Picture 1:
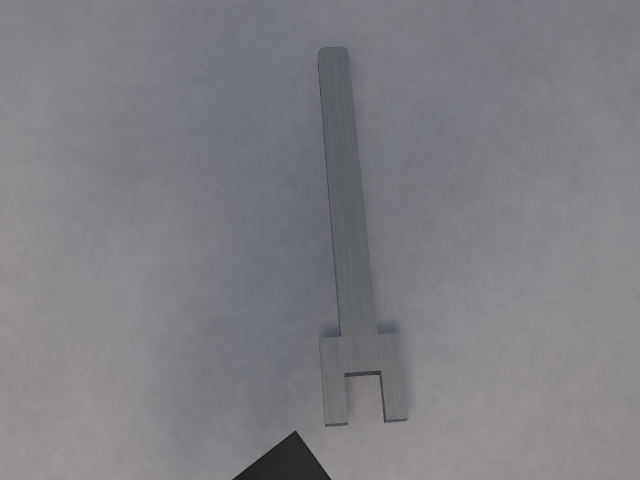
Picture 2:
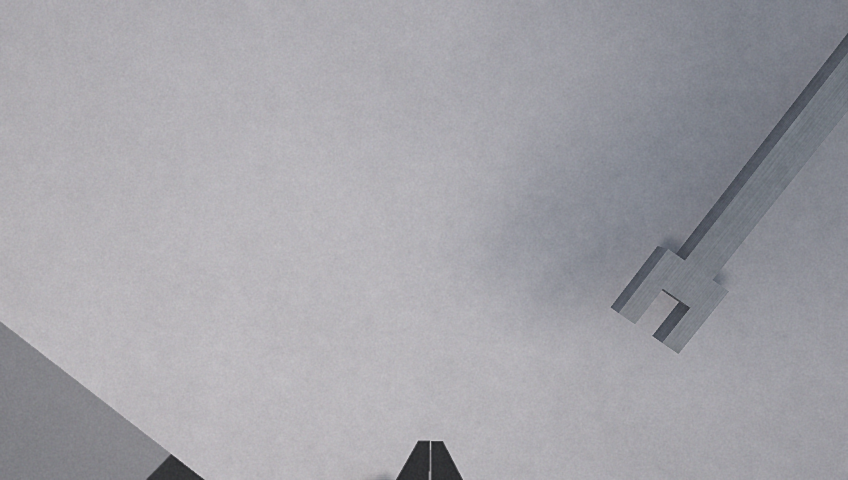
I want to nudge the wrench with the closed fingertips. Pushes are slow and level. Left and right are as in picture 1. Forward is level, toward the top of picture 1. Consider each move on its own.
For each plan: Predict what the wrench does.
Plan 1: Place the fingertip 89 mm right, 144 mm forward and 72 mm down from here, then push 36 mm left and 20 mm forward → It slides along with almost no turn.
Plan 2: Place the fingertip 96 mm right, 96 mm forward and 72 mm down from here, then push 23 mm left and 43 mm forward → It slides along with almost no turn.
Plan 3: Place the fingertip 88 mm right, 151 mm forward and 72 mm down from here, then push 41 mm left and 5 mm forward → It slides, and turns clockwise by about 15° (seen from above).
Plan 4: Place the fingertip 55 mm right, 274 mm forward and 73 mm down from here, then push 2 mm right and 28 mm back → It slides along with almost no turn.
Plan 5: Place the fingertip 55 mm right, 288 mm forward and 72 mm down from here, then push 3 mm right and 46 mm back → It slides along with almost no turn.
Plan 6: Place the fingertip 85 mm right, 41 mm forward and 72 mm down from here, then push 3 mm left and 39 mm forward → It slides along with almost no turn.
